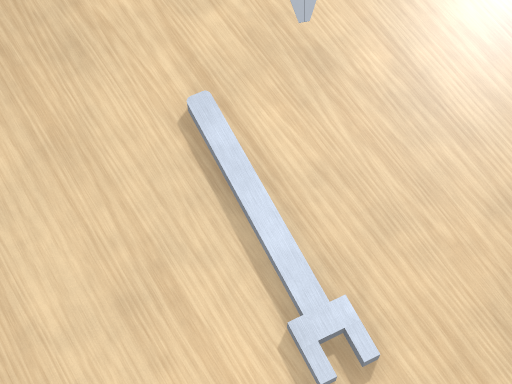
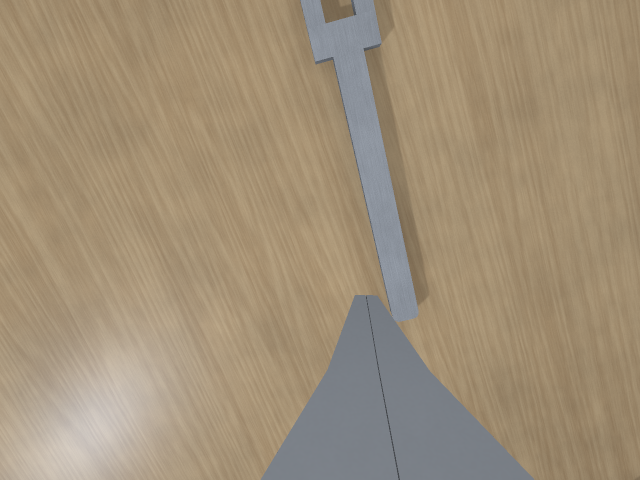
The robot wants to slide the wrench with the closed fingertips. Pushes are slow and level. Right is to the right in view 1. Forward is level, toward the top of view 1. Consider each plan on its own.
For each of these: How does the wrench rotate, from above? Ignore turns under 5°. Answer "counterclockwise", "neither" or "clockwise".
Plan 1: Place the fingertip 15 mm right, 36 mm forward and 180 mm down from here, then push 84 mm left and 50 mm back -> counterclockwise
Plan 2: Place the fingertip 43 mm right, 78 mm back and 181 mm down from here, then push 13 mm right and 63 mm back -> neither
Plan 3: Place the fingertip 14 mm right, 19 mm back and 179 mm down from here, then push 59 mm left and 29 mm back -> counterclockwise
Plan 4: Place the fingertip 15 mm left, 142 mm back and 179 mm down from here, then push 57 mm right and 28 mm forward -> counterclockwise
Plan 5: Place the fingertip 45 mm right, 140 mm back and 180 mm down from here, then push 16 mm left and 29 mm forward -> neither
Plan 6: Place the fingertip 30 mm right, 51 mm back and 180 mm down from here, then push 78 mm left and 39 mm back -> clockwise
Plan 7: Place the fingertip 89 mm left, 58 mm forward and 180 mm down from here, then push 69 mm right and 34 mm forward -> clockwise
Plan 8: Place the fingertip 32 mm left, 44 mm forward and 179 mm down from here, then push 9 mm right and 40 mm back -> neither
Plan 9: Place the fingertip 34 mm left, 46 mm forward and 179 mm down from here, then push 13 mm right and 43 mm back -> neither
